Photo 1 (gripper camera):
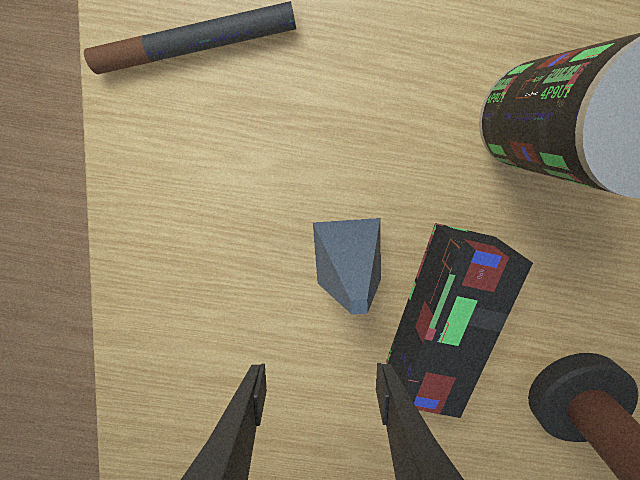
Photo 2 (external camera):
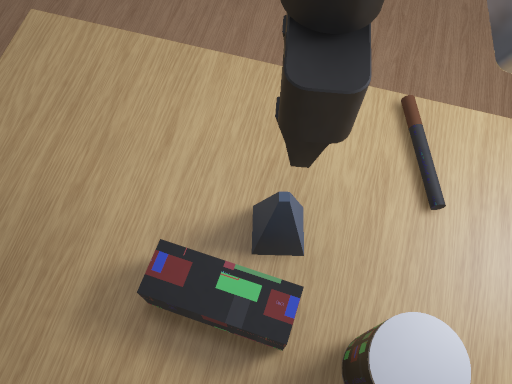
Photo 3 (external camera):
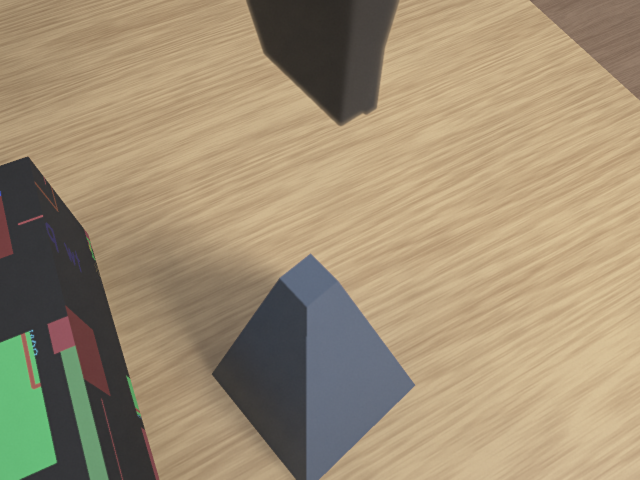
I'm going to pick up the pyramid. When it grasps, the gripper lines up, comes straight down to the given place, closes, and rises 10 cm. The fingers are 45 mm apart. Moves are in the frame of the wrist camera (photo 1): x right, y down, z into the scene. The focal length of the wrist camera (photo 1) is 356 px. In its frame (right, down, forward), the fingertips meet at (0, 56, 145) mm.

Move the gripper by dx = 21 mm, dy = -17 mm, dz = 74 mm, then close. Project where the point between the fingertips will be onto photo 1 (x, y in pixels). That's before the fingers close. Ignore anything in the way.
(354, 302)

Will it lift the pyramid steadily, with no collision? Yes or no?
Yes

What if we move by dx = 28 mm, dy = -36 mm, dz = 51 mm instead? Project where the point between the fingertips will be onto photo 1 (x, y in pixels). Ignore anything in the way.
(372, 275)
